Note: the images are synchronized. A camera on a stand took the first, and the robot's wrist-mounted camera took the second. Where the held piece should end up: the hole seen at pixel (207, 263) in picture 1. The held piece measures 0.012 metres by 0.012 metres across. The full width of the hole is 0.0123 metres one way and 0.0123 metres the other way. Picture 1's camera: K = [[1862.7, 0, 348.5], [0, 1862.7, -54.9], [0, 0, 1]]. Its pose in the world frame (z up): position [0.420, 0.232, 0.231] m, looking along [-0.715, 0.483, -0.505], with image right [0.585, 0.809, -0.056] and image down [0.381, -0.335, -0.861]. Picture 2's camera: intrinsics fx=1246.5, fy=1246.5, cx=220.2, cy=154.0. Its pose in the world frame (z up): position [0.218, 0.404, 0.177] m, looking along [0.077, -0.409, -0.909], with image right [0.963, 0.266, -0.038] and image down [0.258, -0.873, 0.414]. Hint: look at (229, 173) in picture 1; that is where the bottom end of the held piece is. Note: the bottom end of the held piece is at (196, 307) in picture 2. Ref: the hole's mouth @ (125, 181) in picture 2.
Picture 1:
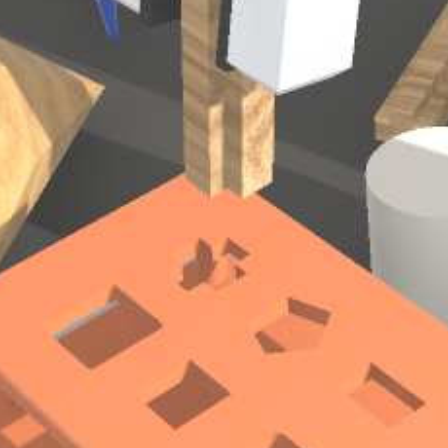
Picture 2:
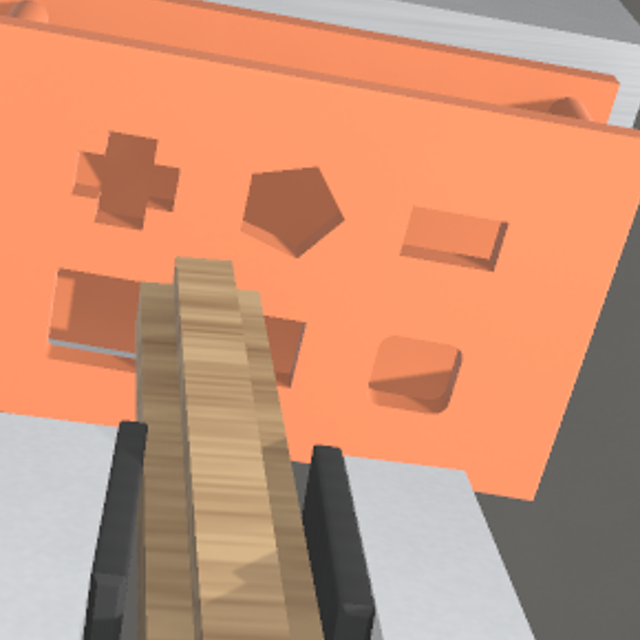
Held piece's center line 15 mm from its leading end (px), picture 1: (229, 91)
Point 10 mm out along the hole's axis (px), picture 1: (201, 213)
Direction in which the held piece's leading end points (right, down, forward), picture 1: [-0.03, 0.83, 0.55]
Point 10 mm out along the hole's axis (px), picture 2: (115, 220)
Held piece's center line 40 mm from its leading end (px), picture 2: (223, 591)
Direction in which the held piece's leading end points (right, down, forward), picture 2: [-0.07, -0.41, 0.91]
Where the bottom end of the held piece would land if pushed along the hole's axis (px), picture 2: (207, 203)
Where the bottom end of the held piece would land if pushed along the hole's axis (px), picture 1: (243, 297)
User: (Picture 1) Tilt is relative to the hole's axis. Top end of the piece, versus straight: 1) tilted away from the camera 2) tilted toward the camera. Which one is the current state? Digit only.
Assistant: 2
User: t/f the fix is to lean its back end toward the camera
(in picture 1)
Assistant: false
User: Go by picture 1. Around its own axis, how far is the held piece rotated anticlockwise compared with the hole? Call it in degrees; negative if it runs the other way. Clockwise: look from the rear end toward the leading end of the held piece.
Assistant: 3
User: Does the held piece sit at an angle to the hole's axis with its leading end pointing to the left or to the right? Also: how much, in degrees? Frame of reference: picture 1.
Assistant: Left, 4 degrees
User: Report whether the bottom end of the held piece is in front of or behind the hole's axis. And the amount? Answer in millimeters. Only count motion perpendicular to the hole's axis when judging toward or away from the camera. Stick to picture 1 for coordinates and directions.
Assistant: In front, 8.9 mm
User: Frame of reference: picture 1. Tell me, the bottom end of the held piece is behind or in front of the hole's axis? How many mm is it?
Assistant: In front, 8.9 mm
